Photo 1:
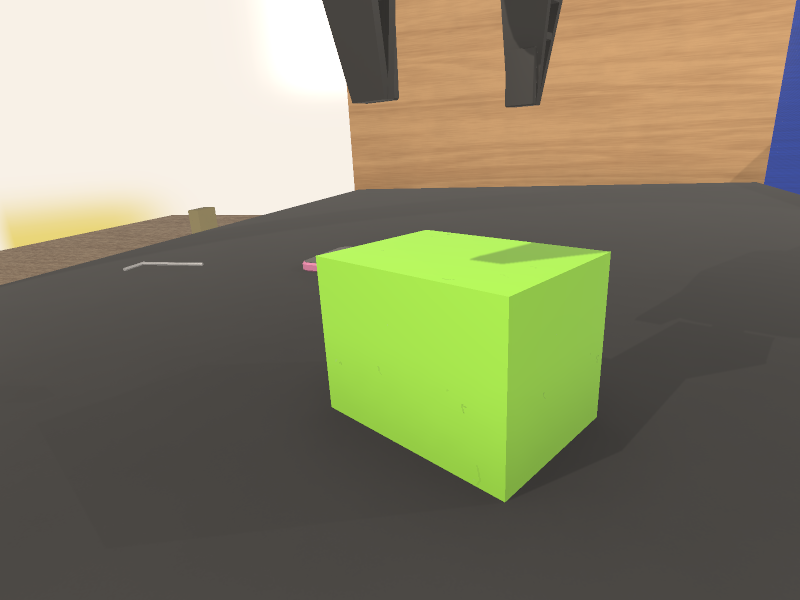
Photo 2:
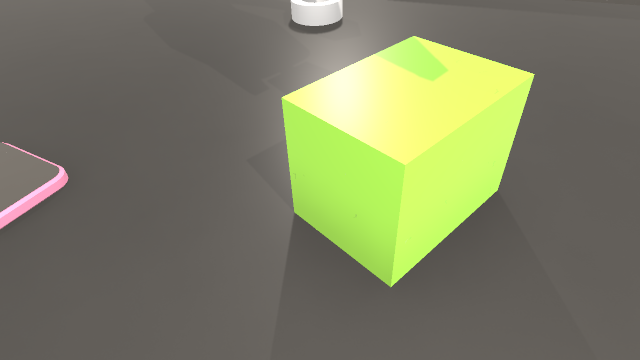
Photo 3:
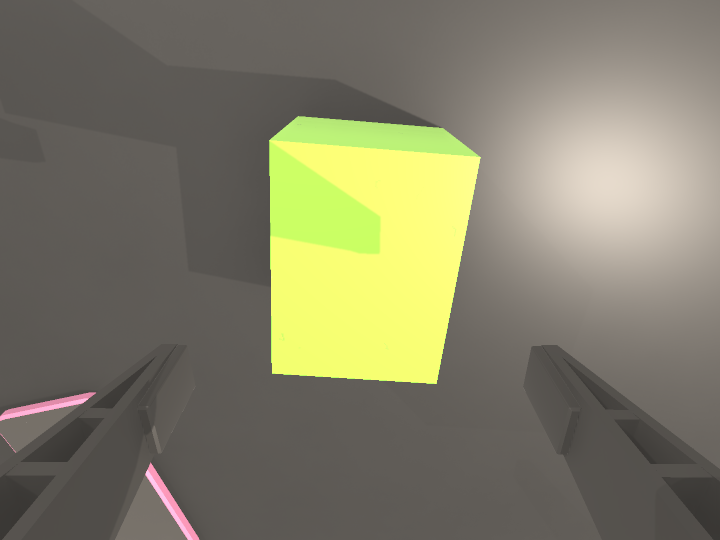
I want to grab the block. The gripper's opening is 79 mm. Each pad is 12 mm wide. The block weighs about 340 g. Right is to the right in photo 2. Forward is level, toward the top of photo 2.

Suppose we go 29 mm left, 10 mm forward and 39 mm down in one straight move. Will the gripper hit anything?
No.
